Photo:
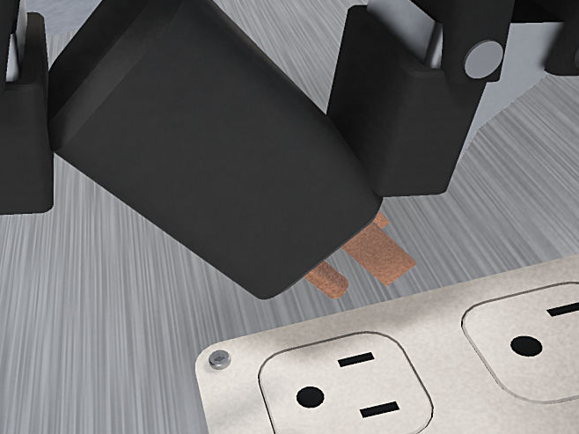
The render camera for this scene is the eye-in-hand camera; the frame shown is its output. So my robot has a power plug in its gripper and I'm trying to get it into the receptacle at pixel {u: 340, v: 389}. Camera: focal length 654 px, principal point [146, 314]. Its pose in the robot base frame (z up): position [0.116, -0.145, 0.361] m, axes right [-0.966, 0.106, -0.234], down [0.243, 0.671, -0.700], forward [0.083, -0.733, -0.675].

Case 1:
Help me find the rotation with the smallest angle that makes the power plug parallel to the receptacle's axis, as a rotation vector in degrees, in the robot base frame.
[-1, -34, 0]

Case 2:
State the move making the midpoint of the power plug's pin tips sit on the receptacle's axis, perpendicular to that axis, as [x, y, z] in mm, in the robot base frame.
[9.0, 12.0, 0.0]

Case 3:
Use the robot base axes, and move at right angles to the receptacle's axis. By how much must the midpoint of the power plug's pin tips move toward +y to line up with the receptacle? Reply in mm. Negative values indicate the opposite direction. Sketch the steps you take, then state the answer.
Move to the right ≈ -5.0 mm, along [-0.95, 0.30, 0.00]
Move away from the viewer ≈ -14.2 mm, along [-0.30, -0.95, 0.00]
y: -5.0 × 0.3 + -14.2 × -0.95 = 12.0 mm
Answer: 12.0

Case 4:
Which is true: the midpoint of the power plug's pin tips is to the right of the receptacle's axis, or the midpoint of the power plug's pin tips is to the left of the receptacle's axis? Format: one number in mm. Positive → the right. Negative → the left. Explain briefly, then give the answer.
Bottom at [364, 269], receptacle at [340, 389]
Gap along the axis ≈ 17.7 mm
Pushed straight in, it lands at [365, 334]
Its miss has a component of 26.5 px to the right
Scale that way ≈ 5.31 px/mm
Offset = 26.5 / 5.31 = 5.0 mm
Answer: 5.0

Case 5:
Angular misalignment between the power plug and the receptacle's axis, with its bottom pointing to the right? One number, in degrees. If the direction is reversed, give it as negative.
33

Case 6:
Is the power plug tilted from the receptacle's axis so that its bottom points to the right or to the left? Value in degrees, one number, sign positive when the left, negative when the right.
-33

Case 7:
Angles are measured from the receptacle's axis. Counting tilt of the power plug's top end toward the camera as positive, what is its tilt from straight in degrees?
10°

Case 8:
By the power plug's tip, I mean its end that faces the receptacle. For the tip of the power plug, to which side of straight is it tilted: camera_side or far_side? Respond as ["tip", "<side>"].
["tip", "far_side"]

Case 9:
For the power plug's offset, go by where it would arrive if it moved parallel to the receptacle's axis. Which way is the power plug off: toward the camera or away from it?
Away from the camera, 14.2 mm.

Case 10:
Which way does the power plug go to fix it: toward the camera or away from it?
Toward the camera, 14.2 mm.

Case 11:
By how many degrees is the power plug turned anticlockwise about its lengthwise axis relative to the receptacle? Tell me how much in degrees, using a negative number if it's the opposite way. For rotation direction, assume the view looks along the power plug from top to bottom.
0
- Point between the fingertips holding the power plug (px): [203, 159]
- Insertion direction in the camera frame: [0.23, 0.70, 0.67]
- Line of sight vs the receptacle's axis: 38 deg
